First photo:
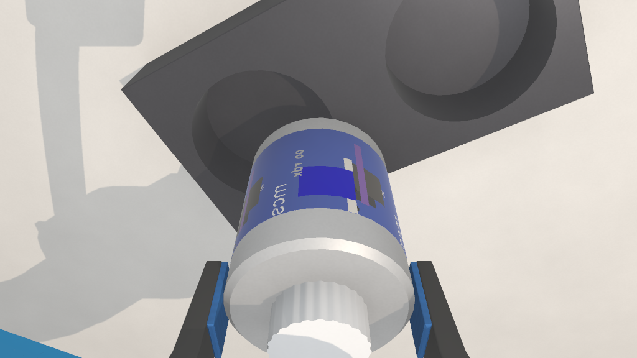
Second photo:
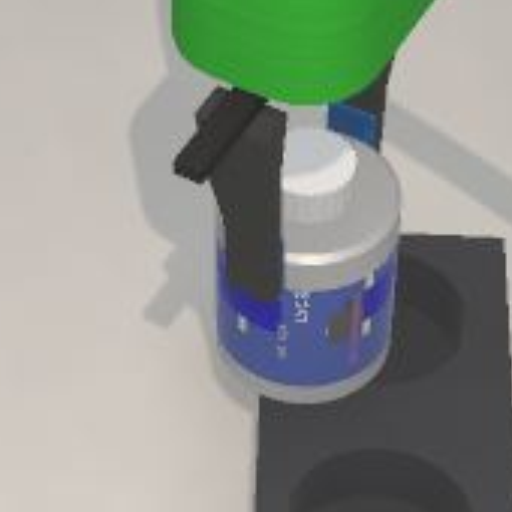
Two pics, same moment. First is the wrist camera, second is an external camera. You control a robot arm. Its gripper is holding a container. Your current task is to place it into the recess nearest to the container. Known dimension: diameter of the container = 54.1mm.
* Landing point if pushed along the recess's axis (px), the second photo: (302, 340)
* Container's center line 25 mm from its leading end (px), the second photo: (304, 286)
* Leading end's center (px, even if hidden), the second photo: (302, 338)
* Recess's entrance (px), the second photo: (378, 315)
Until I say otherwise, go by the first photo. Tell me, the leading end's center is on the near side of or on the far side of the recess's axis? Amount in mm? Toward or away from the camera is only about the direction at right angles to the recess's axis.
Far side, 12.2 mm
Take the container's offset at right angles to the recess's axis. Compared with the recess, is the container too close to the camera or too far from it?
Too far
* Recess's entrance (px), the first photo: (264, 139)
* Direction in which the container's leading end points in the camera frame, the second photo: [0.01, 0.66, 0.76]
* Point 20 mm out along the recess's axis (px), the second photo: (383, 273)
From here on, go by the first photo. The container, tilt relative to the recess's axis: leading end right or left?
Left
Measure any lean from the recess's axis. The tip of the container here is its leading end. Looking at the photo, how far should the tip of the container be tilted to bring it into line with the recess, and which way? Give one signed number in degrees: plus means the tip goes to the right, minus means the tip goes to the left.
2°
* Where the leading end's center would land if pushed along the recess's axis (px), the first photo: (319, 173)
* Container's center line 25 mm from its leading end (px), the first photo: (319, 214)
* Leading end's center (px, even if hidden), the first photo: (318, 174)
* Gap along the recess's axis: 0.9 mm
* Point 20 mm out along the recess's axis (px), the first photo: (257, 167)
